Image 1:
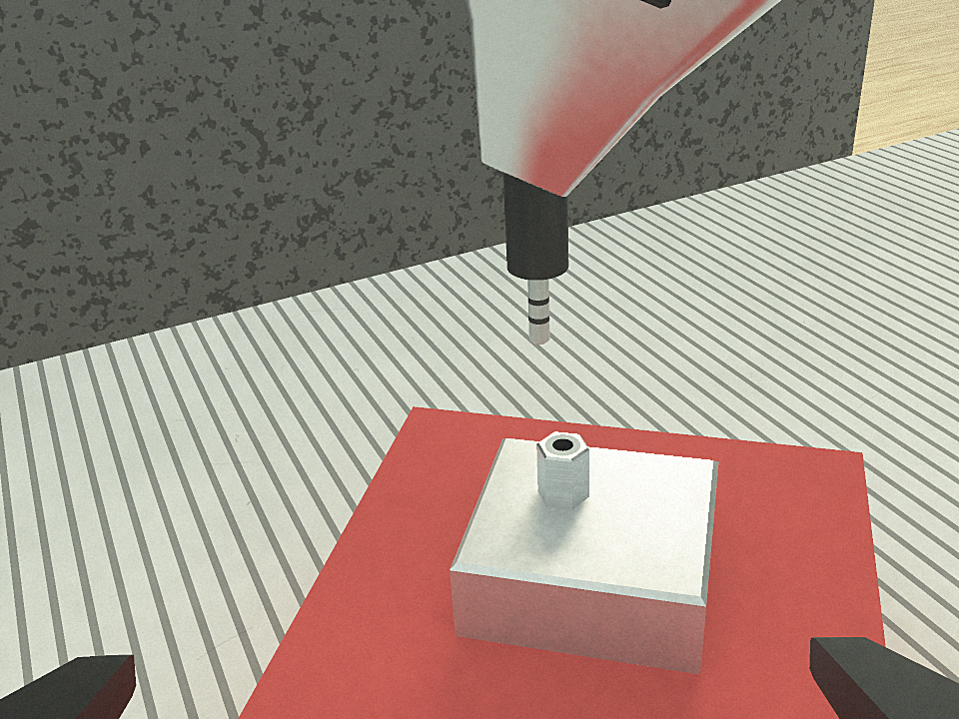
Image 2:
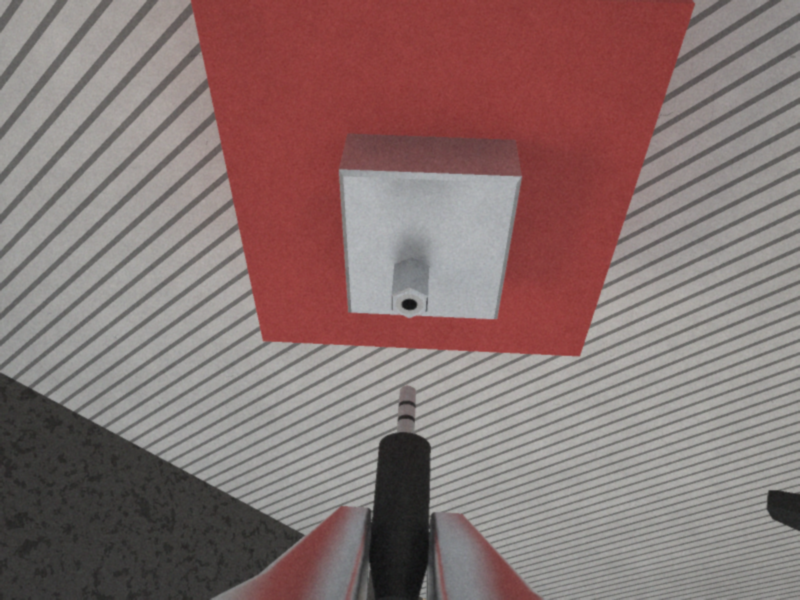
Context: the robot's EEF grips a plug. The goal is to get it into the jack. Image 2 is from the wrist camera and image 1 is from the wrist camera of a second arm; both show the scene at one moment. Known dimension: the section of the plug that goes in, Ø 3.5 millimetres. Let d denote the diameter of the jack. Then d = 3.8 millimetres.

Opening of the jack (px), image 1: (562, 445)
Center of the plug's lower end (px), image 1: (539, 341)
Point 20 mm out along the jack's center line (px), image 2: (405, 371)
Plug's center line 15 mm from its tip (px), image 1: (537, 260)
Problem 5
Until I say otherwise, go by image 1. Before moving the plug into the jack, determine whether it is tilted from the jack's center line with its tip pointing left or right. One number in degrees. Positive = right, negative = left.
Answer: 0.0
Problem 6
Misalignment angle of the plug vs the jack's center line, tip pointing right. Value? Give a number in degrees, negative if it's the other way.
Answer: 0.0
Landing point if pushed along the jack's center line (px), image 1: (542, 445)
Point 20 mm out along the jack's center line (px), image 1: (561, 349)
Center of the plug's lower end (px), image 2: (408, 389)
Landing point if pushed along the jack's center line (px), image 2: (412, 315)
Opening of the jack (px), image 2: (409, 304)
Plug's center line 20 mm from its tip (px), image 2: (403, 475)
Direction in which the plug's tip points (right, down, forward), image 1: [0.05, 0.86, 0.51]
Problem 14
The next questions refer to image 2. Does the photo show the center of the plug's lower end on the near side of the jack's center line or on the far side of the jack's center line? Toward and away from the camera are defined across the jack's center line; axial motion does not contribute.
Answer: Far side
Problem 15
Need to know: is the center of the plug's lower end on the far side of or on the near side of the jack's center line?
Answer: Far side
